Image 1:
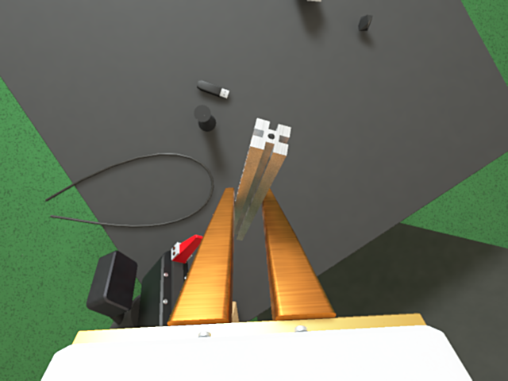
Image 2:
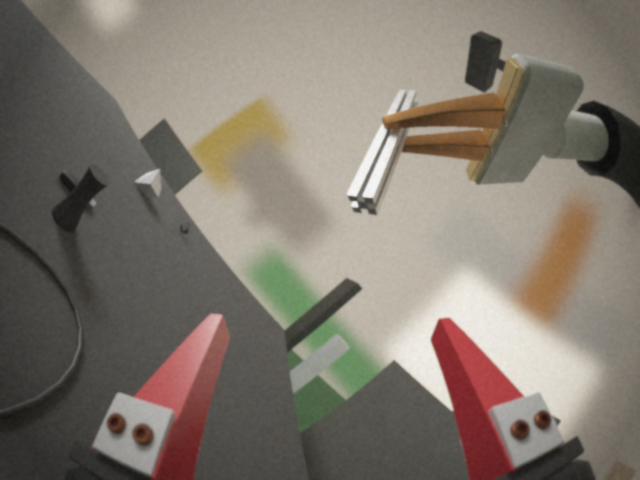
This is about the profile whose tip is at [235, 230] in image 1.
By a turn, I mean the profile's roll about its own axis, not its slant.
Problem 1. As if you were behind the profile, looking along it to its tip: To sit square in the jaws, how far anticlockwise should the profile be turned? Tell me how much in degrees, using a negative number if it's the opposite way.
+14
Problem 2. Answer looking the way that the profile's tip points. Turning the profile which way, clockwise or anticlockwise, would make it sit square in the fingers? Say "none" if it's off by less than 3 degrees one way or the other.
anticlockwise
